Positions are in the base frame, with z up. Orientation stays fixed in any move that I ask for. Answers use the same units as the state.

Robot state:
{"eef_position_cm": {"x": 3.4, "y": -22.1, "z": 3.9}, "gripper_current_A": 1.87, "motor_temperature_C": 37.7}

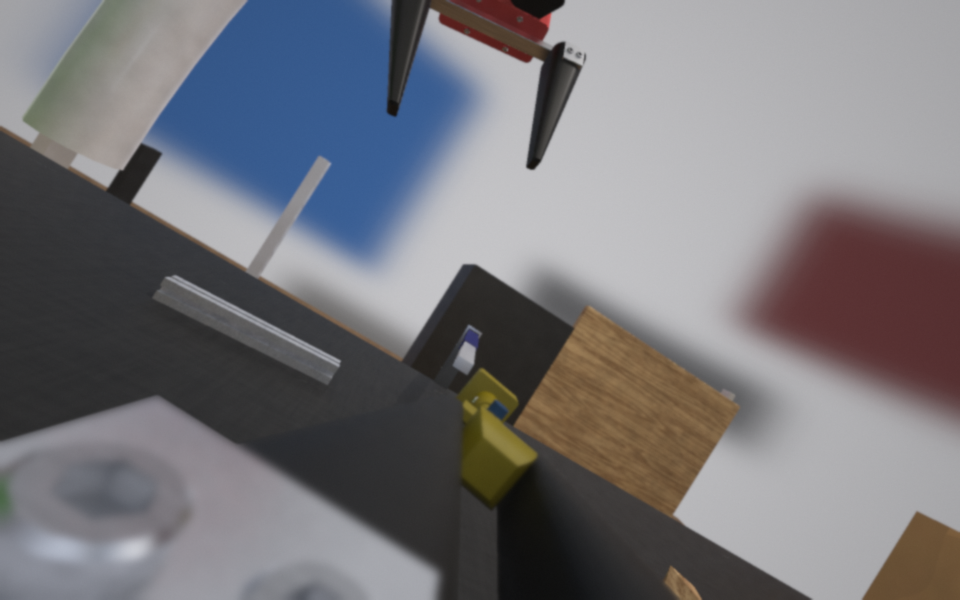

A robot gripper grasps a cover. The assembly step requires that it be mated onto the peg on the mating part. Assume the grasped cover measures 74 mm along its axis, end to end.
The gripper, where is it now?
{"x": 3.4, "y": -22.1, "z": 3.9}
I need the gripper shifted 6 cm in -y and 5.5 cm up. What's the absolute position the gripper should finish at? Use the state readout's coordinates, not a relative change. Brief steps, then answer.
Now at {"x": 3.4, "y": -22.1, "z": 3.9}
Move by {"x": 0.0, "y": -6.0, "z": 5.5}
x: 3.4 + 0.0 = 3.4
y: -22.1 - 6.0 = -28.1
z: 3.9 + 5.5 = 9.4
Answer: {"x": 3.4, "y": -28.1, "z": 9.4}
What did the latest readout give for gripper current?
1.87 A
